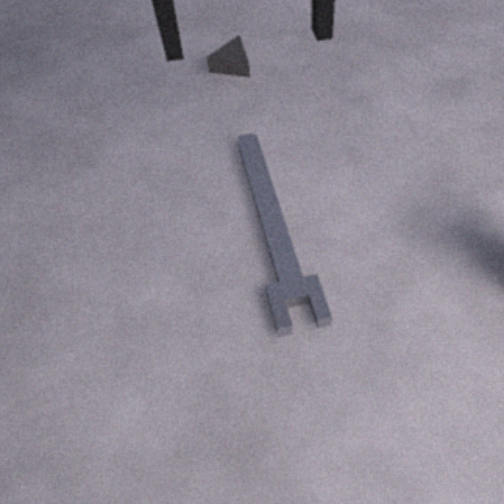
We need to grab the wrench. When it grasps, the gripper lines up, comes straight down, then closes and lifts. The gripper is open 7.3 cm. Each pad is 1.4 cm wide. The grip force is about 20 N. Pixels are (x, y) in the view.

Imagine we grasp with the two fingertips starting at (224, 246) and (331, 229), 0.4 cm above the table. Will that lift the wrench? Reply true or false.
true
